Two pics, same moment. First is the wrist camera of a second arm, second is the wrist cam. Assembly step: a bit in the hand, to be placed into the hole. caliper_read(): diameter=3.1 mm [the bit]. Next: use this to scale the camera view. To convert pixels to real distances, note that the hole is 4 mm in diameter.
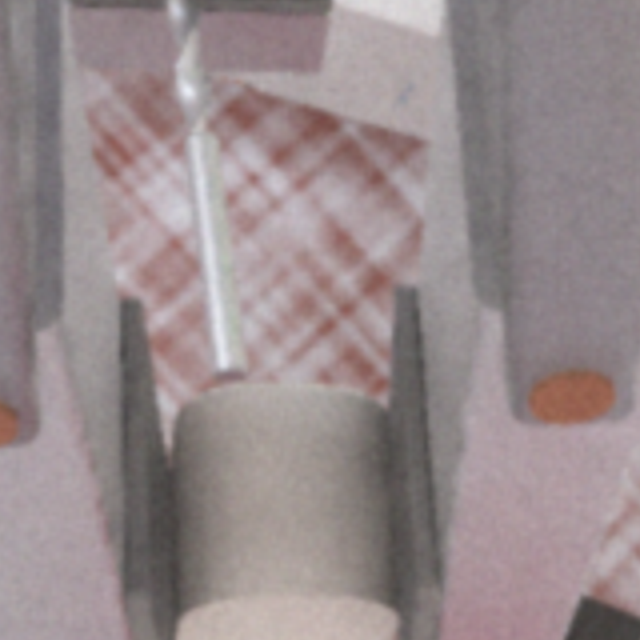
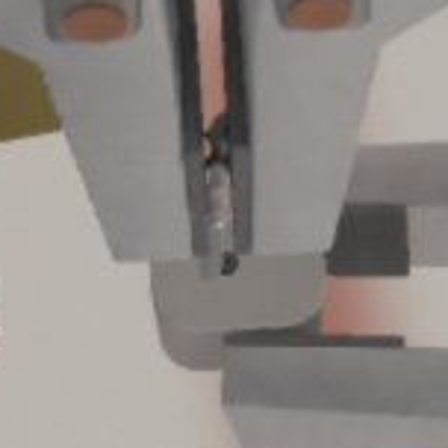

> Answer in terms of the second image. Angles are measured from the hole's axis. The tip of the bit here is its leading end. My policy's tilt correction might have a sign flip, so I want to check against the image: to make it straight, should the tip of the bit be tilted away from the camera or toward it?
The tip should be tilted toward the camera.

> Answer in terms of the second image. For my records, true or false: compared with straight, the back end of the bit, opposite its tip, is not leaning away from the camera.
True

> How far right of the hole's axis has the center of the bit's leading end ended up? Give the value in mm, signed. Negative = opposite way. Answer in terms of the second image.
-2

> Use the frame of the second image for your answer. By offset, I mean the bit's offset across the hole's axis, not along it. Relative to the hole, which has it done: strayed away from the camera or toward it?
toward

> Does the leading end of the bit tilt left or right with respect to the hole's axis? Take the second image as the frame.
Left

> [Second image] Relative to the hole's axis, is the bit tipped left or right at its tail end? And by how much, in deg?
Right, 2°
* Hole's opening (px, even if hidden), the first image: [289, 457]
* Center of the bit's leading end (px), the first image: [231, 376]
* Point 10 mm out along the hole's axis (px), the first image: [285, 347]
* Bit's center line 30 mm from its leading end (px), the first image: [190, 55]
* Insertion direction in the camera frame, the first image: [0.04, 0.97, -0.23]
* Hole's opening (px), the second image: [223, 262]
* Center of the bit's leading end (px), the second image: [210, 270]
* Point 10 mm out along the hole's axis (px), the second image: [222, 232]
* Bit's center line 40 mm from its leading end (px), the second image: [216, 157]
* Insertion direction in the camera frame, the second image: [-0.02, 0.34, 0.94]
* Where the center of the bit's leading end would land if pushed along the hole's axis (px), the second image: [211, 293]
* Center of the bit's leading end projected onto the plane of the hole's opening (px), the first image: [233, 466]
